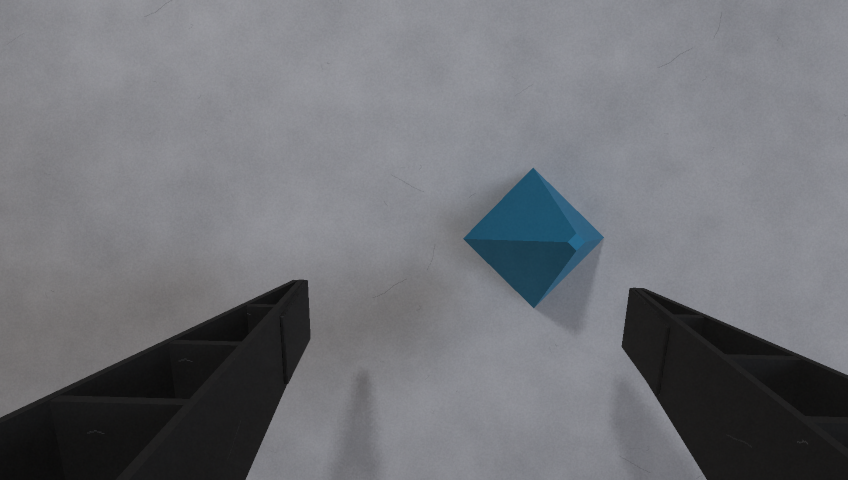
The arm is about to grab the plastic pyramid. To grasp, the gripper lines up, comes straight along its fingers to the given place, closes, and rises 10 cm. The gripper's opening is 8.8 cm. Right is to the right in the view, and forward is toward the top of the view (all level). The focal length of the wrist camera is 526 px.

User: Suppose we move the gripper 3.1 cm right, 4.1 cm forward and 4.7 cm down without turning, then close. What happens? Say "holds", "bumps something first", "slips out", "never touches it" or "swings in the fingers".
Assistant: slips out
